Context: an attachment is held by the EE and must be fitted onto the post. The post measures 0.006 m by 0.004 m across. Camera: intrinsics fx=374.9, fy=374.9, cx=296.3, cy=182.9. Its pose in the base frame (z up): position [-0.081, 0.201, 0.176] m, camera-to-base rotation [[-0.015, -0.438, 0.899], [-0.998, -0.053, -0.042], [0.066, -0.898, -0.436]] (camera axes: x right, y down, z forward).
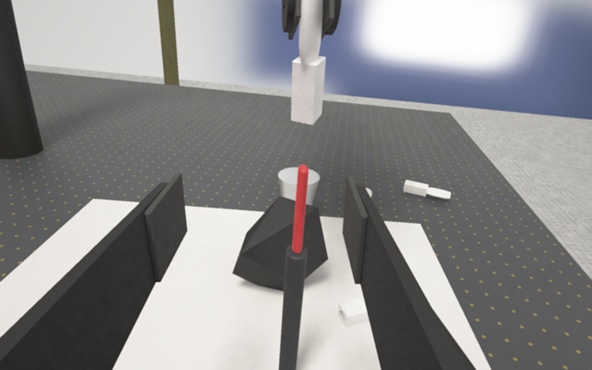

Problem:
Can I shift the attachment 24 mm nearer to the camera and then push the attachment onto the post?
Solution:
Not yet. Swing the attachment's rear end 9° further from the camera, pivoting on its bottom. Turn it 28° anticlockwise, as seen from its rear end. Then make that move, and slide it straight on.
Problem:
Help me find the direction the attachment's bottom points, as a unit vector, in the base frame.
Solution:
[0.16, -0.04, -0.99]
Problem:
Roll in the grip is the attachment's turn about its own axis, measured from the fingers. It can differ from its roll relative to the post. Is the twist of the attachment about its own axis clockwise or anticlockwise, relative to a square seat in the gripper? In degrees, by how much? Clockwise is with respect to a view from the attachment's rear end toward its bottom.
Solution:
28° clockwise
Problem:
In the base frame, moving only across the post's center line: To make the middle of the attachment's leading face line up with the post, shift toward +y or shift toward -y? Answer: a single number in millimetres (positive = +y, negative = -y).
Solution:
1
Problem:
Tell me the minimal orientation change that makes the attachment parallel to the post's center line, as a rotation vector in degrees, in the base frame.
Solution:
[2, 9, 0]
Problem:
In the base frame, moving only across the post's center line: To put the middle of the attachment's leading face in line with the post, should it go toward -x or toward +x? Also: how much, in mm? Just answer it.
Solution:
24 mm -x
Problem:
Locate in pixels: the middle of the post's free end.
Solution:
[303, 166]
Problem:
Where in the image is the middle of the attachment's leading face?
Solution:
[306, 117]
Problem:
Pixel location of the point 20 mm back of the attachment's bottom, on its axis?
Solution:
[308, 69]
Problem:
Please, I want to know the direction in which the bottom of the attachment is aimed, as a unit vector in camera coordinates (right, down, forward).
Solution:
[-0.03, 0.82, 0.58]
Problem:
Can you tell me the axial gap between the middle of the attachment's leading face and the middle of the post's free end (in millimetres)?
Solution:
12
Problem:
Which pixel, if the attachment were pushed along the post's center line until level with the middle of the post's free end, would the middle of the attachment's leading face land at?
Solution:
[304, 144]
